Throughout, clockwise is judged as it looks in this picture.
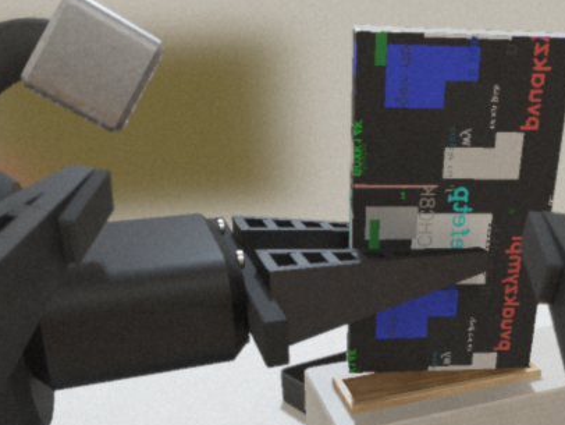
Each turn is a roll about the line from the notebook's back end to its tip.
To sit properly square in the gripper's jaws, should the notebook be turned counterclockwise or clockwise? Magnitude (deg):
counterclockwise, 14°
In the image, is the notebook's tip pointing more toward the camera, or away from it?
away
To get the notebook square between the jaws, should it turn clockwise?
no
